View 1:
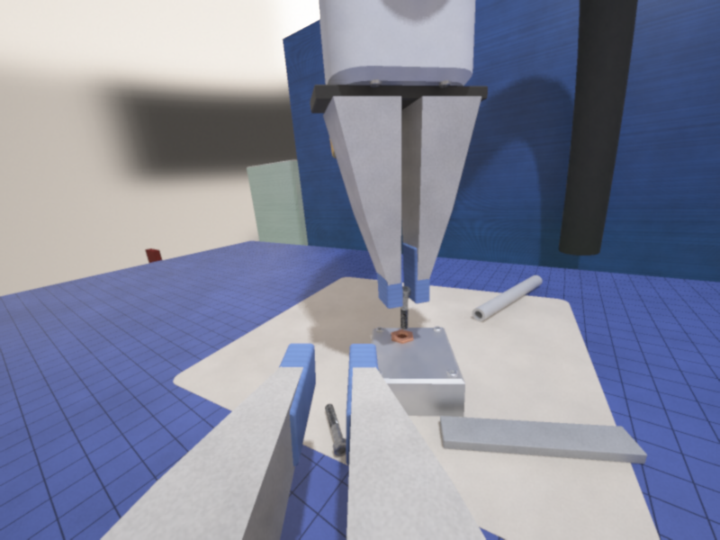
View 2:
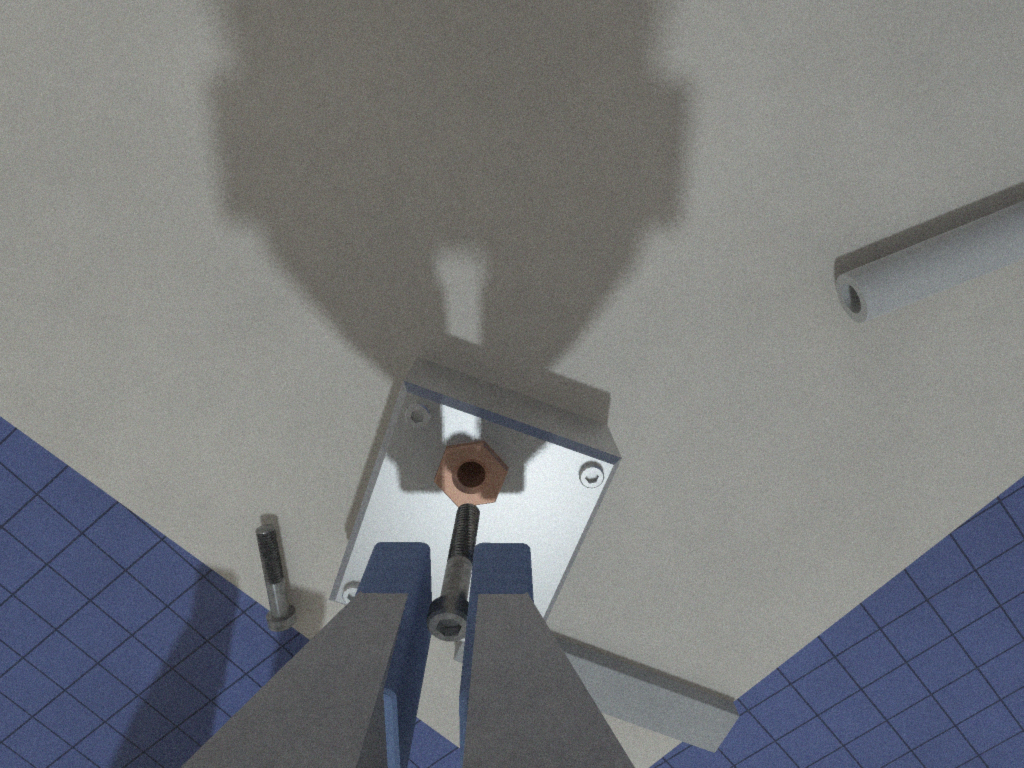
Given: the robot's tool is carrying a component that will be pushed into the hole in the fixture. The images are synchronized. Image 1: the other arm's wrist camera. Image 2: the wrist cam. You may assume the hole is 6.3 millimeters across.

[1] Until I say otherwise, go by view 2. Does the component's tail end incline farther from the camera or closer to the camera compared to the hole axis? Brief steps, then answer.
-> If it were straight, the component would be seen about 29° from end-on
It's seen about 40° from end-on
Its tail end leans 40 - 29 = 11° farther from the camera, so its tip points closer to the camera
Final answer: farther

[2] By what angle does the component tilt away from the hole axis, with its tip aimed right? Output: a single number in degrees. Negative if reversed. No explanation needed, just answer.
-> +1

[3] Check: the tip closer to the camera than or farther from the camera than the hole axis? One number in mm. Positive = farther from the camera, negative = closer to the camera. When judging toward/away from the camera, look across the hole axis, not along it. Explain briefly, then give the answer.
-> View 2: tip at (468, 511), hole at (470, 476)
View 1: tip at (404, 327), hole at (402, 335)
Let g be the gap along the axis, d the offset away from view 2's camera, and s the offset to the right in view 2
s ≈ 0.5 mm
In view 2 it looks 7.3 mm out along the axis: 0.43 g + 0.9 d = 7.3
In view 1 it looks 4.8 mm out along the axis: 0.87 g - 0.49 d + 0.12 s = 4.8
Solving: g = 7.9 mm, d = 4.3 mm
Final answer: +4.3

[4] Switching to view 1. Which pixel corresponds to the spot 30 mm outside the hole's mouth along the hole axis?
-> (400, 293)

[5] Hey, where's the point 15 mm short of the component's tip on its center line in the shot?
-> (404, 308)

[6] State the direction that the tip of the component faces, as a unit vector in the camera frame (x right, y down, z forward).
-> [0.07, 0.88, 0.47]

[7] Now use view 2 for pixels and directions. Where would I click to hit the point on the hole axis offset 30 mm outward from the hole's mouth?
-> (460, 551)

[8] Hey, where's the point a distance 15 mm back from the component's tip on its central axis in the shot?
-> (459, 563)

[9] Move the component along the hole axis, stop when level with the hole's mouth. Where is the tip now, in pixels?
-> (470, 494)

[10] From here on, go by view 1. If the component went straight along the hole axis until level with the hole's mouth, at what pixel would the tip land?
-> (404, 338)

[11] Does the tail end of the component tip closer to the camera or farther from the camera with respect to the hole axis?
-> closer

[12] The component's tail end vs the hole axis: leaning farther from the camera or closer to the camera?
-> closer
